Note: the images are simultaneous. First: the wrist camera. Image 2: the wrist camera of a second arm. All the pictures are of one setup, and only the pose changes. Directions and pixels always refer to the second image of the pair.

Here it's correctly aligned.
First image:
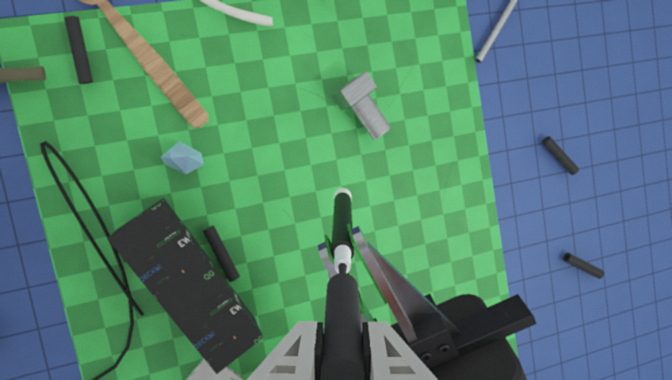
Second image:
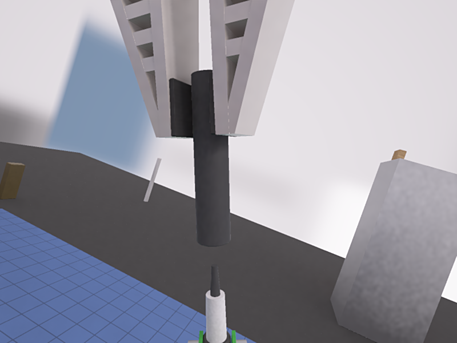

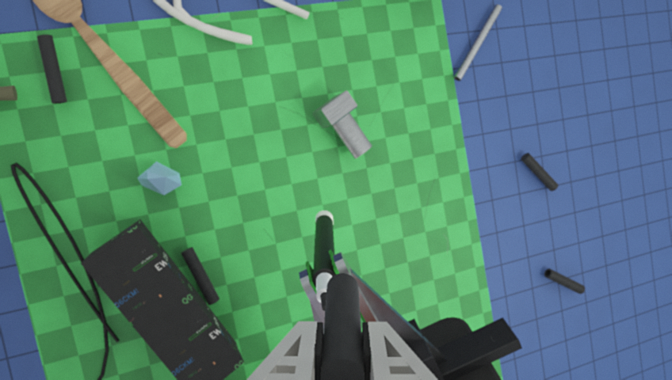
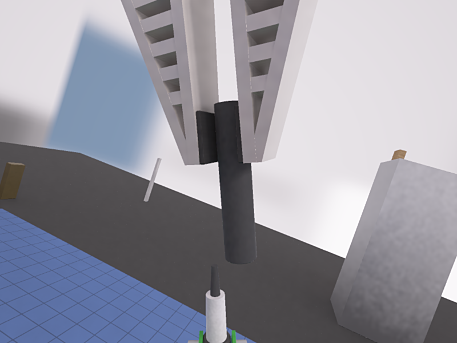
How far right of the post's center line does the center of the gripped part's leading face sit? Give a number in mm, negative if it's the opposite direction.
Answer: 7.9
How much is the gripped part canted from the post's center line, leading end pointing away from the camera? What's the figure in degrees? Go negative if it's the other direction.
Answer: 1
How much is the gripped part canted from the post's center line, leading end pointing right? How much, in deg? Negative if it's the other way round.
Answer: 3
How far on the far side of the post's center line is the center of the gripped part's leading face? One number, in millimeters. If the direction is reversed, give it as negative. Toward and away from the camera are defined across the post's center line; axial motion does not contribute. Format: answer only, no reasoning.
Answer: 4.2
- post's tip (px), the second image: (214, 265)
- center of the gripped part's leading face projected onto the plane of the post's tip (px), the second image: (240, 258)

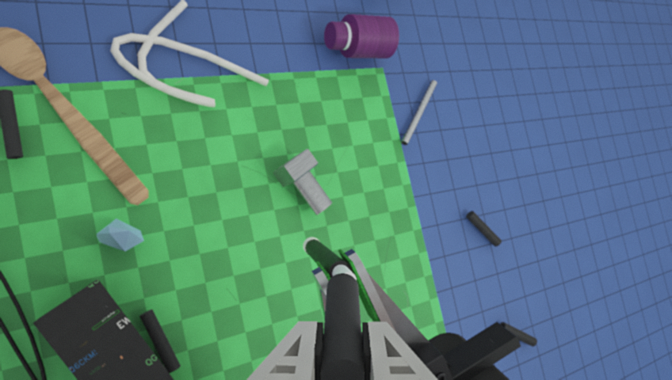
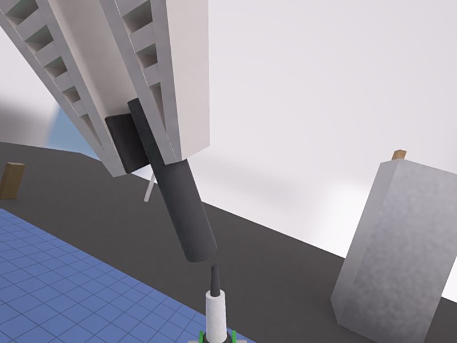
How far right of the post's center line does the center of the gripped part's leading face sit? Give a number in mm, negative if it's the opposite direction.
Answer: -3.6
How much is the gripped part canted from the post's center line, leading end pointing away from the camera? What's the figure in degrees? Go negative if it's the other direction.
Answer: 6
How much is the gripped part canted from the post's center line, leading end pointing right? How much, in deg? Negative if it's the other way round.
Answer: 16
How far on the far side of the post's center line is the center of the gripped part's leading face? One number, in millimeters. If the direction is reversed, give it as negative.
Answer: 2.2
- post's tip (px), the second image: (214, 265)
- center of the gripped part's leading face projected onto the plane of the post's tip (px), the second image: (202, 262)

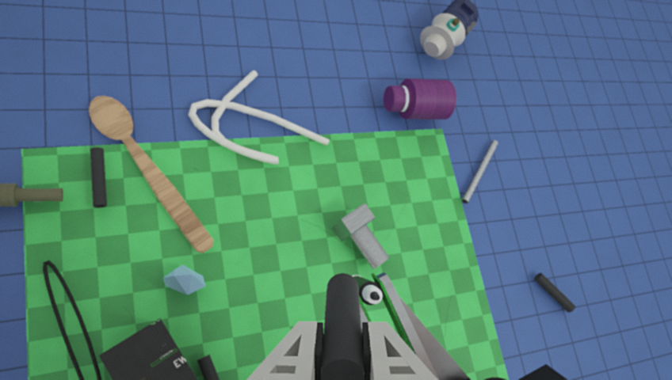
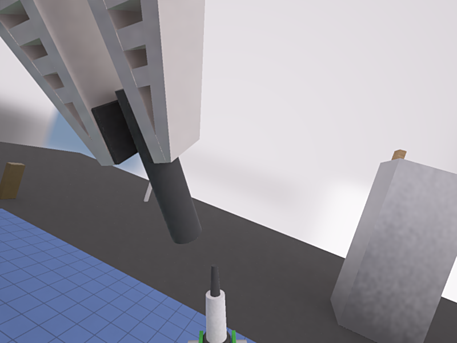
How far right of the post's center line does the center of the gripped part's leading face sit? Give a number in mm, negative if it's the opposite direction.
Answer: -7.9
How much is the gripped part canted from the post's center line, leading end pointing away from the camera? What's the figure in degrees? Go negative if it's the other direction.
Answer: 18
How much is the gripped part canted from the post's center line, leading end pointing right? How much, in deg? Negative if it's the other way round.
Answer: 13
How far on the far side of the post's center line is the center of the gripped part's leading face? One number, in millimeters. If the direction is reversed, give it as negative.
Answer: 8.9
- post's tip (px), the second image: (214, 265)
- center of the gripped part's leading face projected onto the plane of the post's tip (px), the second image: (187, 254)
